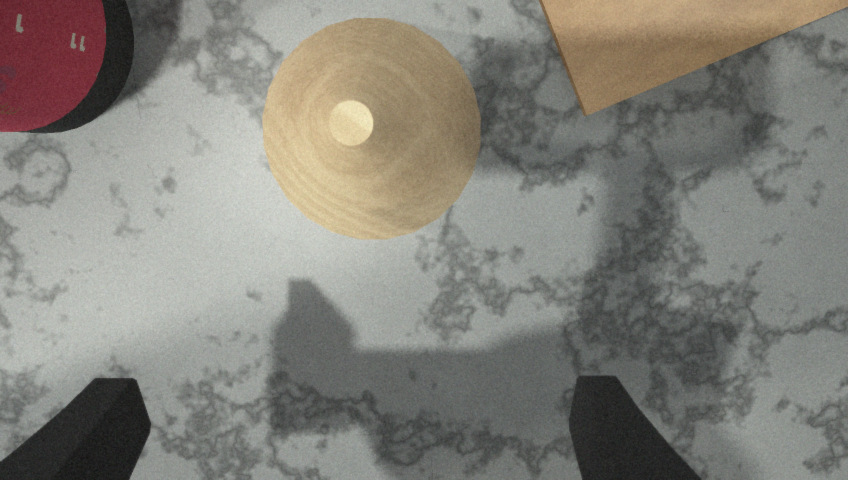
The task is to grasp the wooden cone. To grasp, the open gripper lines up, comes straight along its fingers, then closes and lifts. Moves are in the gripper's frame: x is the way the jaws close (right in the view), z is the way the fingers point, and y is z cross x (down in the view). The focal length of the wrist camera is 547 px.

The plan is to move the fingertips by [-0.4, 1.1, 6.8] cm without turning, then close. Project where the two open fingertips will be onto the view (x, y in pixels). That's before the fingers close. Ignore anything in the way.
[239, 258] and [498, 257]

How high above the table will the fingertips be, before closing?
1.0 cm

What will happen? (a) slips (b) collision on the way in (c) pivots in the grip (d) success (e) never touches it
e

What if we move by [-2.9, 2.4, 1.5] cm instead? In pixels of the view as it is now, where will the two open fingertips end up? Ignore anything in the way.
[68, 428] and [412, 426]

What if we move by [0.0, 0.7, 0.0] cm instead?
[152, 427] and [567, 425]
